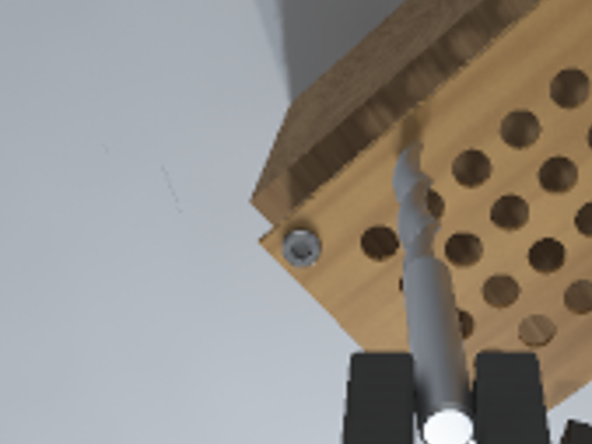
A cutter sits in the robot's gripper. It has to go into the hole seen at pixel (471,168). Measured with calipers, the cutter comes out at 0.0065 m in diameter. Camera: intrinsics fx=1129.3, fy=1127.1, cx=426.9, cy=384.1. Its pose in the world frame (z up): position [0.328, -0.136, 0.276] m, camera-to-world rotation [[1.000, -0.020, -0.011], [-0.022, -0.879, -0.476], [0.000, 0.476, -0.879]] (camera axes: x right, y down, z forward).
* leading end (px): (409, 155)
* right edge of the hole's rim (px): (491, 168)
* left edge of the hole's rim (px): (451, 169)
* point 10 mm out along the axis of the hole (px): (474, 188)
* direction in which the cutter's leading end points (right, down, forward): [-0.06, -0.54, 0.84]
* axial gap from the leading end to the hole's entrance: 1.4 mm
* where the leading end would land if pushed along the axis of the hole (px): (409, 153)
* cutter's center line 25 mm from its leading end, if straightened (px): (407, 206)

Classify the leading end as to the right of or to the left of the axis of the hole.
left

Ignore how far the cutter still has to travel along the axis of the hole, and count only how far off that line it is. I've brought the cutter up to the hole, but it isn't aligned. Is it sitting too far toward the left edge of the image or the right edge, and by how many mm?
The left edge, 10.3 mm

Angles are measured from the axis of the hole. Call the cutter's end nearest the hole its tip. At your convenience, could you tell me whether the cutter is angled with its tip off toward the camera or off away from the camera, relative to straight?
Toward

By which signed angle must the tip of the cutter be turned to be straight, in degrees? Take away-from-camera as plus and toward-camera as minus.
+4°

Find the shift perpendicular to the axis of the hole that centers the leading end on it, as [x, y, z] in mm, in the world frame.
[10.3, -2.9, 0.0]

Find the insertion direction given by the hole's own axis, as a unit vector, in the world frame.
[0.00, 0.00, -1.00]

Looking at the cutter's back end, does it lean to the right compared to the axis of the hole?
yes

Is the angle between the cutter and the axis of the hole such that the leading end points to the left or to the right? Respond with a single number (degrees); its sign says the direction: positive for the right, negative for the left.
-4

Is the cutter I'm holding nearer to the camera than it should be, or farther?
It's nearer than it should be.

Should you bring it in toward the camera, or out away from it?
Out away from it
